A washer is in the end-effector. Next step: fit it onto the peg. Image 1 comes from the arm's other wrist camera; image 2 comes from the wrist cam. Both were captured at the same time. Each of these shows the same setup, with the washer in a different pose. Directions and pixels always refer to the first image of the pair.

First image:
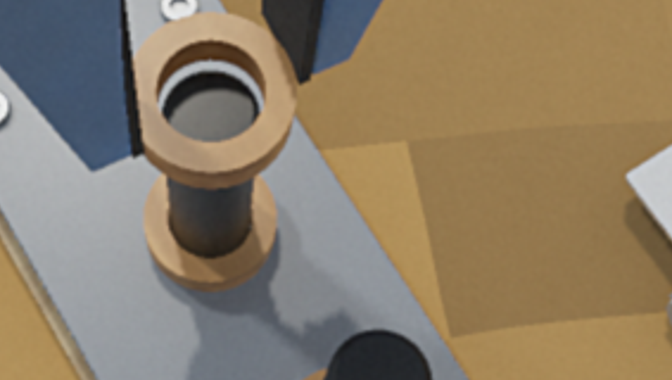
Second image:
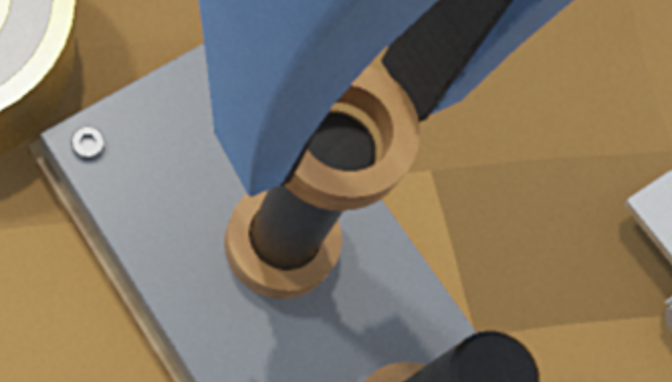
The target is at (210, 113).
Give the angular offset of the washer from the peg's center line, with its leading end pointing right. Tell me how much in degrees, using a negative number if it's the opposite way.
0
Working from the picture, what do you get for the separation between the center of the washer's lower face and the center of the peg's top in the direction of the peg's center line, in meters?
0.0008

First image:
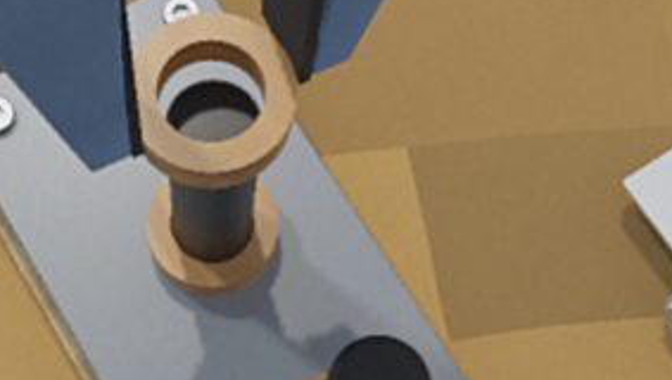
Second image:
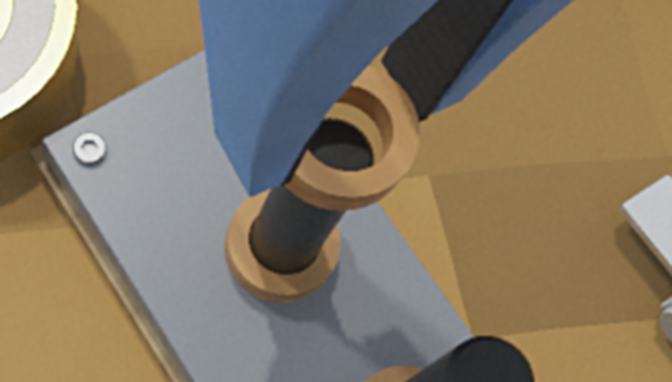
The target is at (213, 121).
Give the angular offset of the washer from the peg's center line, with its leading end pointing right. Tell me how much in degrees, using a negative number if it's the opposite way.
0
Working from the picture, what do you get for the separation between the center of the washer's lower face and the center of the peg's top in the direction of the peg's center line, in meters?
0.0034

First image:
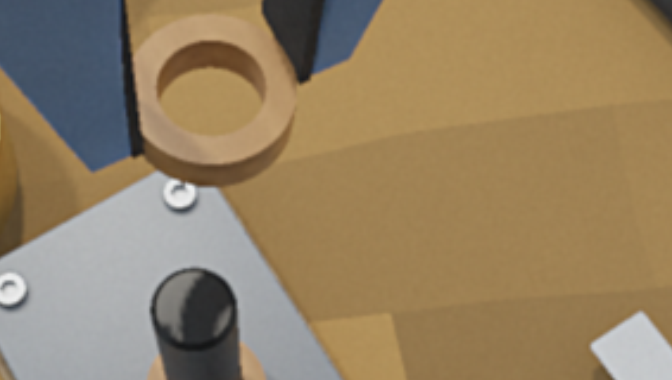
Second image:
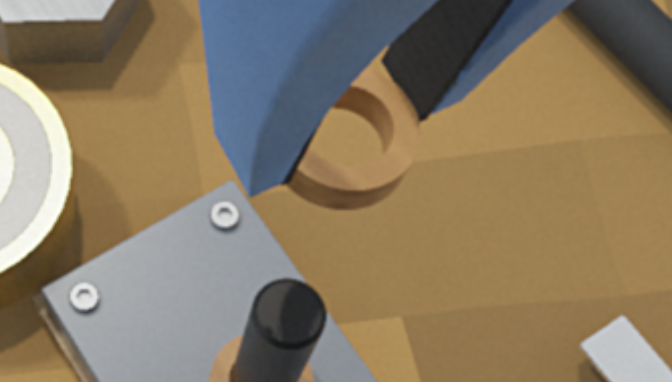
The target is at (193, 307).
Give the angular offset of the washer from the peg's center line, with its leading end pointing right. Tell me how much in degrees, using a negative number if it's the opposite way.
-3
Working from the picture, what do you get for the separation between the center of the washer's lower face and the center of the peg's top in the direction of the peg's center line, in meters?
0.0285

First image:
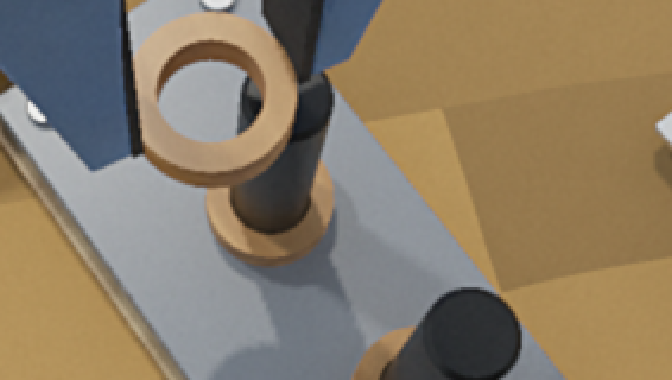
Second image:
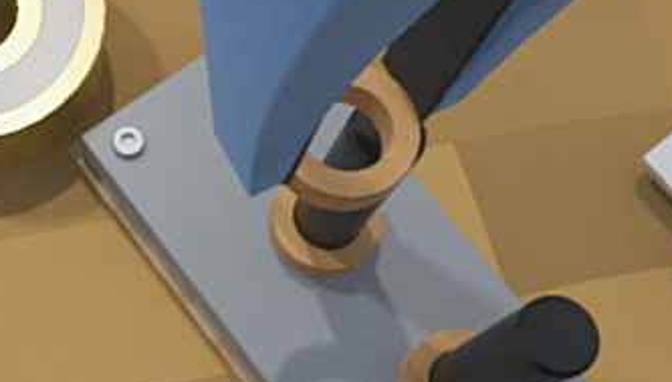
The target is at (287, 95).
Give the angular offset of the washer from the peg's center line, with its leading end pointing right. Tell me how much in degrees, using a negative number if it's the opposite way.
1
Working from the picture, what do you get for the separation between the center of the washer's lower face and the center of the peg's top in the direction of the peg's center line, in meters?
0.0074

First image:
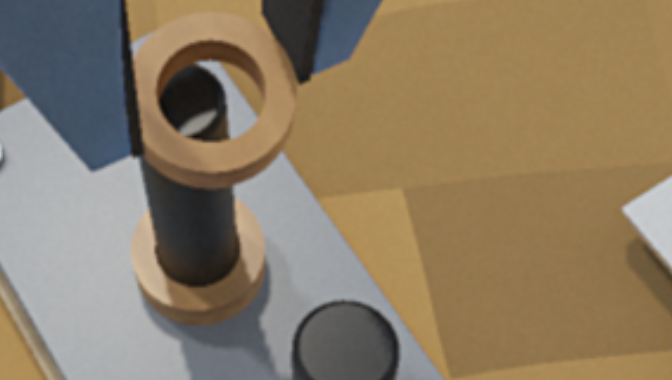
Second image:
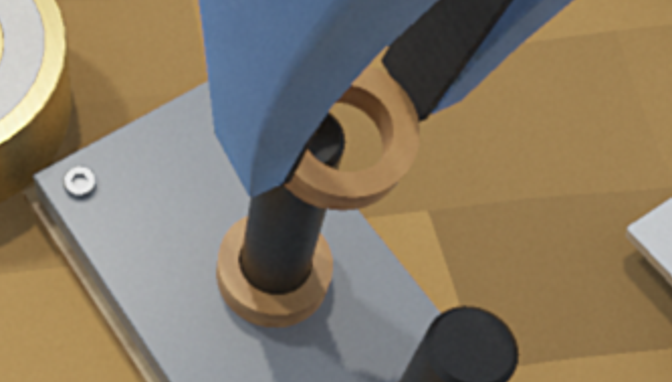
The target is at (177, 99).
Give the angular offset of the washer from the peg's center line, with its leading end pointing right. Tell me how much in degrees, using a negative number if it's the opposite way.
-2
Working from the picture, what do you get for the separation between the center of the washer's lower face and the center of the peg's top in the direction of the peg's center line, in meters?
0.0015

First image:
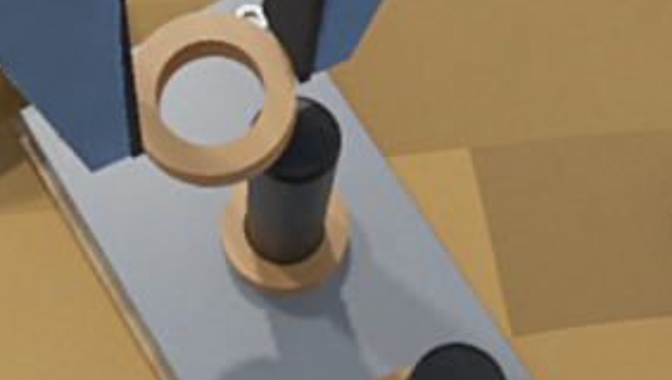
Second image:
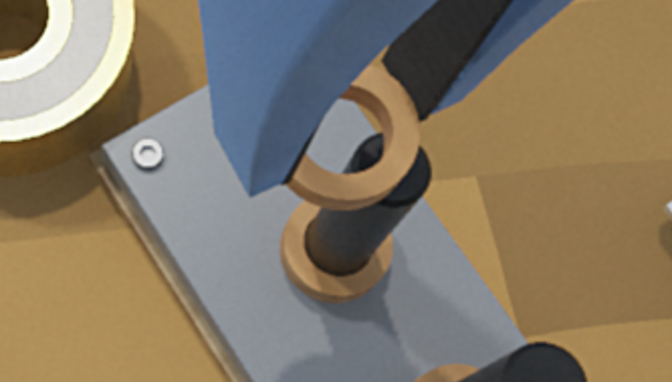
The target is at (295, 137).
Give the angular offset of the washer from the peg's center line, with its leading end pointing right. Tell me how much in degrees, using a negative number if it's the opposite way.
2
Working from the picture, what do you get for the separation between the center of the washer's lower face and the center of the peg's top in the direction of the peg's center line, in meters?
0.0101
